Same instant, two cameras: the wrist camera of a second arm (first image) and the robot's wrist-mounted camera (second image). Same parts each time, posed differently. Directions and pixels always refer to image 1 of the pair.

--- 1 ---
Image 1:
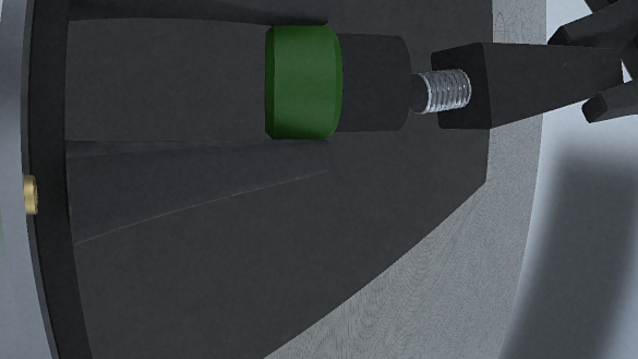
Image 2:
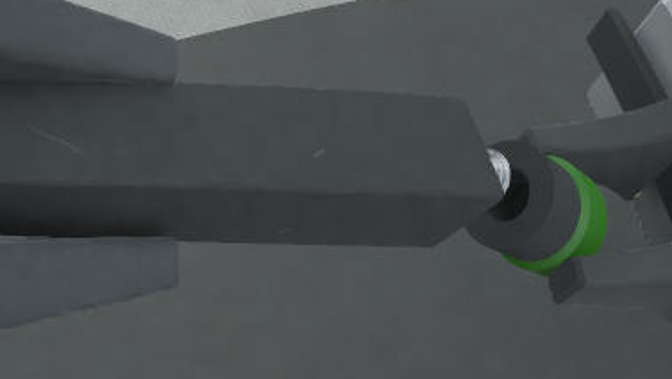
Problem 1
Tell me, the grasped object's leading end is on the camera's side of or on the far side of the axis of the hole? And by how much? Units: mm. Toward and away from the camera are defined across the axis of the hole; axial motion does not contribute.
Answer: 1 mm to the camera's side

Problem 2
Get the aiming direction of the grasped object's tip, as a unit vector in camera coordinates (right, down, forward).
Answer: [-0.93, 0.12, -0.36]

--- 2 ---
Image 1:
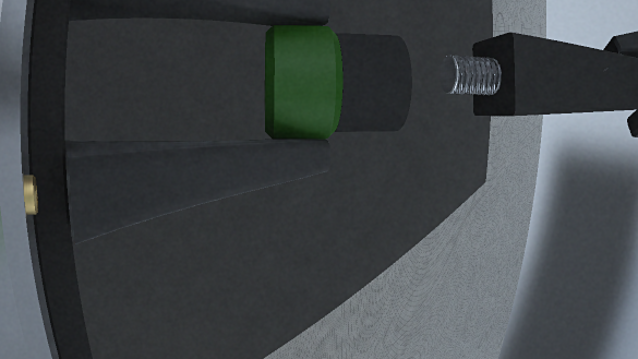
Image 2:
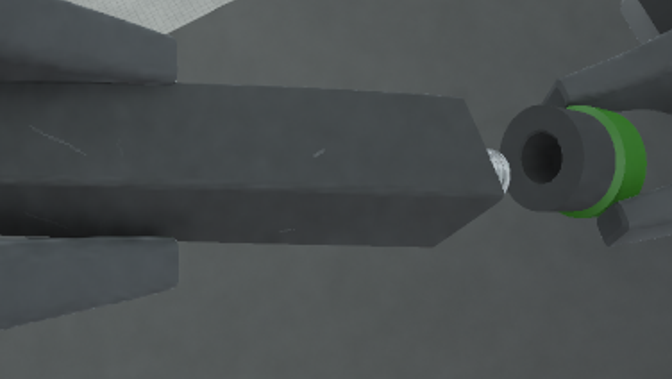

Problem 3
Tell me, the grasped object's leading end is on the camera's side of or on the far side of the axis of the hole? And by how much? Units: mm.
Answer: 3 mm to the far side

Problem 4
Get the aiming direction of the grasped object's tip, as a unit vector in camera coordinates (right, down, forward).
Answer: [-0.99, -0.01, -0.14]
